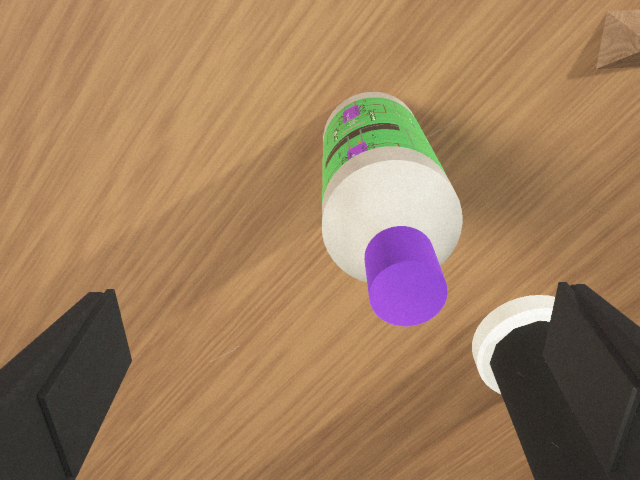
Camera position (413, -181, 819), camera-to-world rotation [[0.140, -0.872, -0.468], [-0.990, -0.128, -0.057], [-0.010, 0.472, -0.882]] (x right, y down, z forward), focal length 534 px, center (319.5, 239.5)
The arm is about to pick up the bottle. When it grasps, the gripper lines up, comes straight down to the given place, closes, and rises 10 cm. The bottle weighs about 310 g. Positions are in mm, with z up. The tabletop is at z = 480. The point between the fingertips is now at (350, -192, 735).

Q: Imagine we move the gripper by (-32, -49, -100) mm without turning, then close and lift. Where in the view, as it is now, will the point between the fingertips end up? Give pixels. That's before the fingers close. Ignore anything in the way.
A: (441, 248)

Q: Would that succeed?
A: Yes
